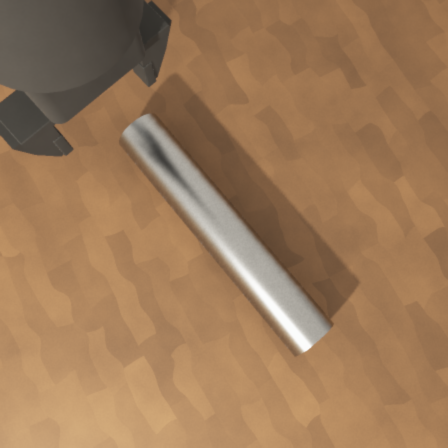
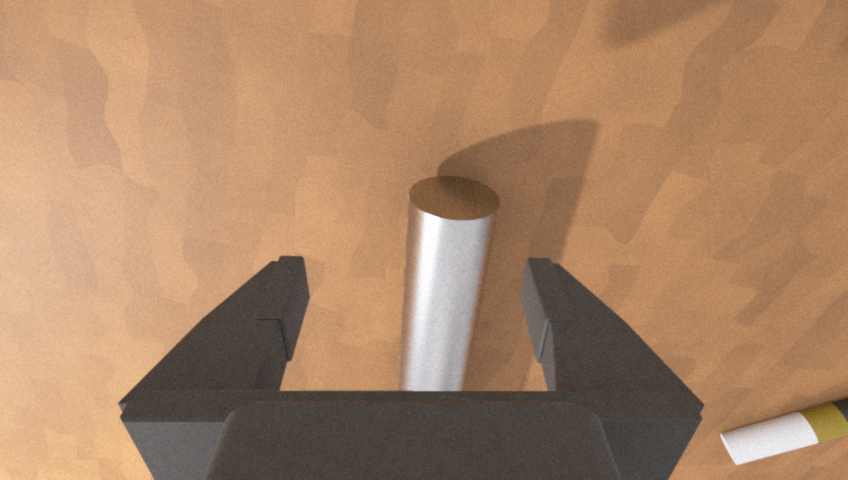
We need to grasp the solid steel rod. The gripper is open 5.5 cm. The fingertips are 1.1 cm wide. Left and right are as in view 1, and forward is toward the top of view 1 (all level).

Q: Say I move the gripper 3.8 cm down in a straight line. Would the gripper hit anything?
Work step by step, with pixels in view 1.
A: Path of the gripper's tip: [104, 109] to [117, 134]
Height above the table: 6.4 cm to 2.6 cm
Nothing is in the way.
Answer: No
